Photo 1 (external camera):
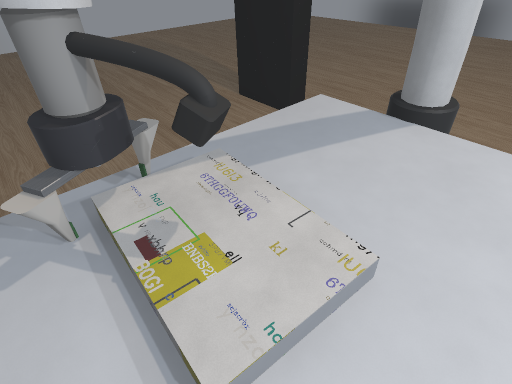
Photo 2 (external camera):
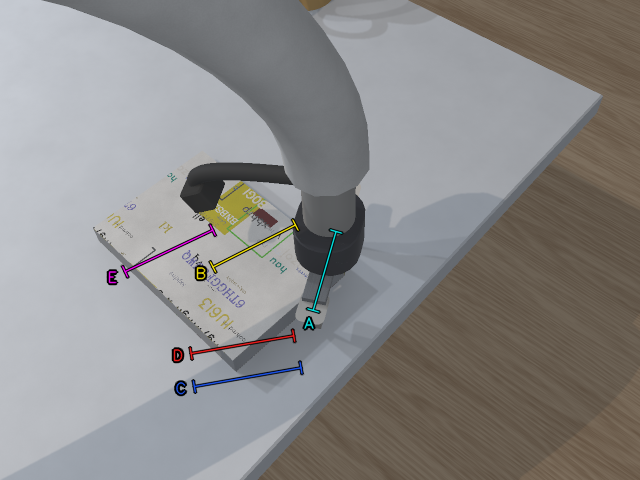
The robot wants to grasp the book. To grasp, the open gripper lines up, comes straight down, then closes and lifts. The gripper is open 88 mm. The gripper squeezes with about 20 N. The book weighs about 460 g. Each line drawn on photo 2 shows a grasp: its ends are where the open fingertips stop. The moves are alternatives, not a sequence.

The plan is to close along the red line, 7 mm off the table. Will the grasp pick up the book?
No

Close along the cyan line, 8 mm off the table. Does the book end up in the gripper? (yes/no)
no
